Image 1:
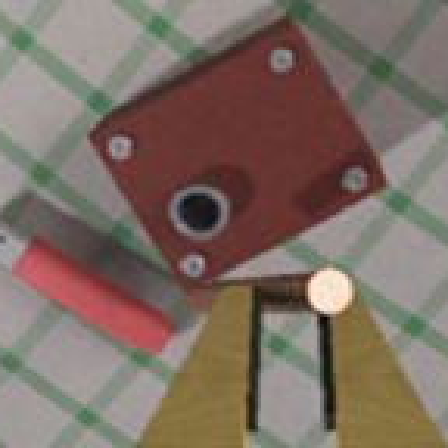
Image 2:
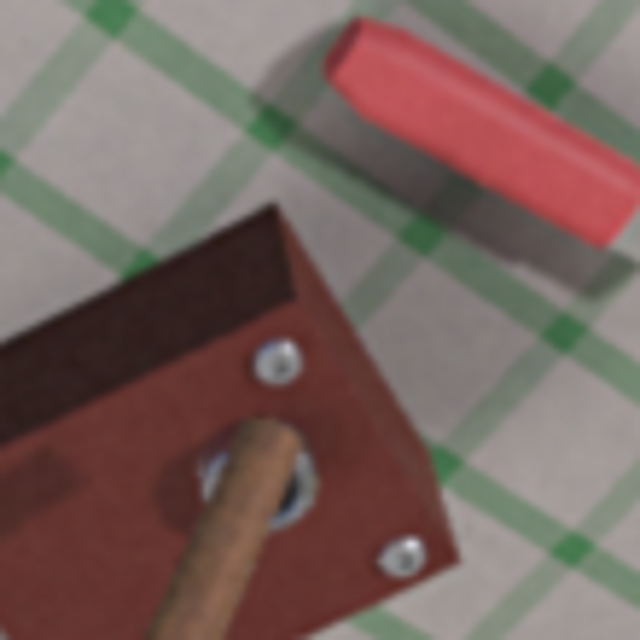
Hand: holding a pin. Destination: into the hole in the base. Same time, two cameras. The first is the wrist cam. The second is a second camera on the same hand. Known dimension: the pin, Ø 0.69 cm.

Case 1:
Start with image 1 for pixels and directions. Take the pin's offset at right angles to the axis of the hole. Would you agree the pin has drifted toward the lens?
No
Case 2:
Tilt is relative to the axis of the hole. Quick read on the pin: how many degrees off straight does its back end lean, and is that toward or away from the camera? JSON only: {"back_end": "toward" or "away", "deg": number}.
{"back_end": "toward", "deg": 27}
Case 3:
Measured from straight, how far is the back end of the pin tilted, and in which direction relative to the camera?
27°, toward the camera
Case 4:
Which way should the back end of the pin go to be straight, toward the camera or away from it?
Away from the camera, by 27°.
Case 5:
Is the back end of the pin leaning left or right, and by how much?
Right, 17°
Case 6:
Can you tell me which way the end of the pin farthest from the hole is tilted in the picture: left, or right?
Right
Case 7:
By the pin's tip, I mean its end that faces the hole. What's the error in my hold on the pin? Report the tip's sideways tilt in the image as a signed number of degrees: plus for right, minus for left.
-17°
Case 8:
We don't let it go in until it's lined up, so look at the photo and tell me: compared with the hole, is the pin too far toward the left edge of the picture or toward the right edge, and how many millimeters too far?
Toward the right edge, 4.1 mm
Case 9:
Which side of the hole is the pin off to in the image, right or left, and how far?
Right, 4.1 mm
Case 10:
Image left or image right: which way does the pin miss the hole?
Image right
